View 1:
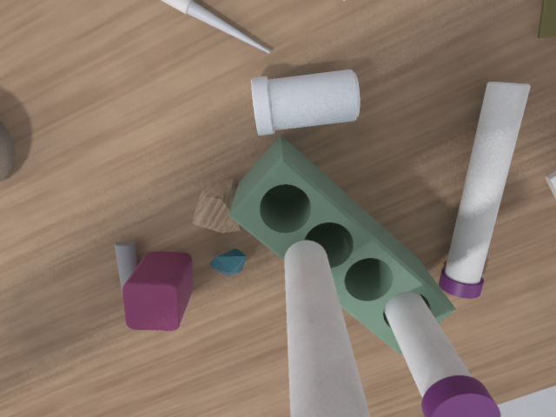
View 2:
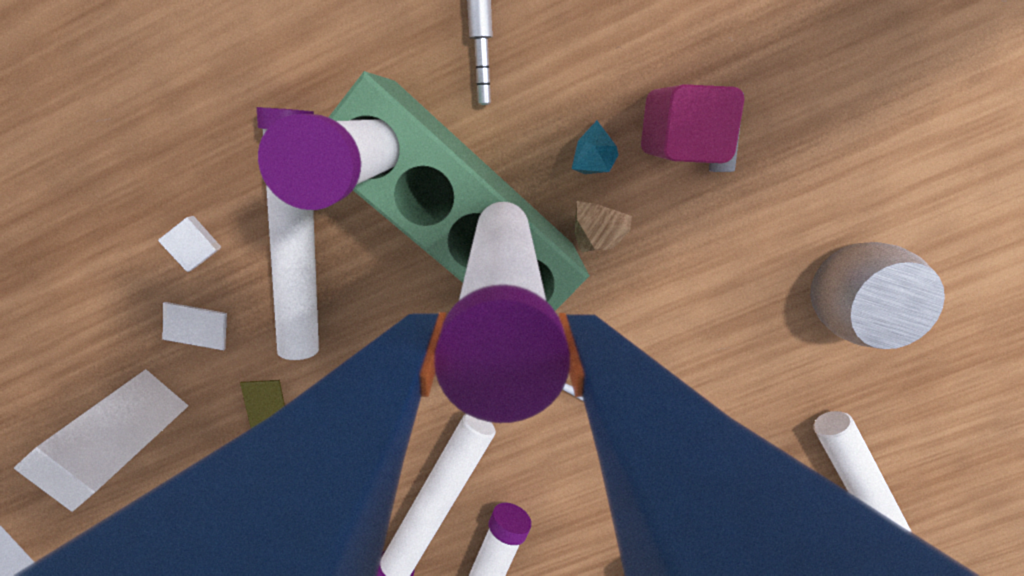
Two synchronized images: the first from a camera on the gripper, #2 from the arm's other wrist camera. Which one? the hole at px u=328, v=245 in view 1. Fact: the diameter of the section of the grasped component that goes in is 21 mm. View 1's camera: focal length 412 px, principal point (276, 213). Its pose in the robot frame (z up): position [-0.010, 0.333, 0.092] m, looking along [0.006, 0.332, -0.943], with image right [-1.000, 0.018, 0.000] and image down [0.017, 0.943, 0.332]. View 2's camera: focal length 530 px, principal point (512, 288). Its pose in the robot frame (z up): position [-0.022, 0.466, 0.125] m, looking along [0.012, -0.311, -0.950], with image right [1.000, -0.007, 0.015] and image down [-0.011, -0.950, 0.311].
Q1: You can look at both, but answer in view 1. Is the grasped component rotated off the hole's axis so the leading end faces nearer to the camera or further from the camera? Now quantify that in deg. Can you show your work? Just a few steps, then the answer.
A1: Leading end at (305, 259)
50 mm back along its center line: (314, 317)
If it were straight, that would be at (314, 317)
The difference has a component of 0.0 px further from the camera
At about 2.29 px/mm, that's 0.0 / 2.29 = 0.0 mm
Its tail end leans asin(0.0 / 50) = 0° that way
Answer: 0°
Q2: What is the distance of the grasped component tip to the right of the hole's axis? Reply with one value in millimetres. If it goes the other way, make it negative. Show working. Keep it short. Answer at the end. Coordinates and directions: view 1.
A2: Leading end at (305, 259), hole at (328, 245)
Gap along the axis ≈ 1.1 mm
Pushed straight in, it lands at (305, 258)
Its miss has a component of 25.0 px to the left
Scale that way ≈ 2.05 px/mm
Offset = 25.0 / 2.05 = 12.2 mm
Answer: -12.2
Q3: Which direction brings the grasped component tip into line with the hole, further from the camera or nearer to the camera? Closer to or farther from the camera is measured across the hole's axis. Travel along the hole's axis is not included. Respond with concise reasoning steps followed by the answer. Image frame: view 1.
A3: View 1: leading end at (305, 259), hole at (328, 245)
View 2: leading end at (503, 226), hole at (476, 241)
Let g be the gap along the axis, d the offset away from view 1's camera, and s the offset to the right in view 1
s ≈ -12.2 mm
In view 1 it looks 3.3 mm out along the axis: 0.42 g + 0.9 d + 0.06 s = 3.3
In view 2 it looks -8.4 mm out along the axis: 0.23 g - 0.88 d + 0.42 s = -8.4
Solving: g = 1.0 mm, d = 4.0 mm
Answer: nearer
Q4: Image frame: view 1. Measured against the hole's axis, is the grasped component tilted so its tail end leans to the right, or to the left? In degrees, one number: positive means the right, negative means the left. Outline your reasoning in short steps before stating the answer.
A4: Leading end at (305, 259)
50 mm back along its center line: (314, 317)
If it were straight, that would be at (314, 317)
The difference has a component of 0.0 px to the left
At about 2.66 px/mm, that's 0.0 / 2.66 = 0.0 mm
Its tail end leans asin(0.0 / 50) = 0° that way
Answer: 0
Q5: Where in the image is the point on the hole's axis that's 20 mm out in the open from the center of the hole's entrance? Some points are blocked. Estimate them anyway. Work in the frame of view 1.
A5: (333, 264)
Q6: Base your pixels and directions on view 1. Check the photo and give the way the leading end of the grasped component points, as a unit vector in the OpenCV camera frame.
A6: [0.00, -0.33, 0.94]
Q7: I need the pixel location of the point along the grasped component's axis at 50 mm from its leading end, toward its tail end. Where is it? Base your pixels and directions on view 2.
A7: (502, 258)
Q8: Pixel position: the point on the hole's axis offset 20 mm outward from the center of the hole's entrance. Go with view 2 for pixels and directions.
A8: (474, 253)
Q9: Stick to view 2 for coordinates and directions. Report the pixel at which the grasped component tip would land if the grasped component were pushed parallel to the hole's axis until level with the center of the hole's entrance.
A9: (503, 226)
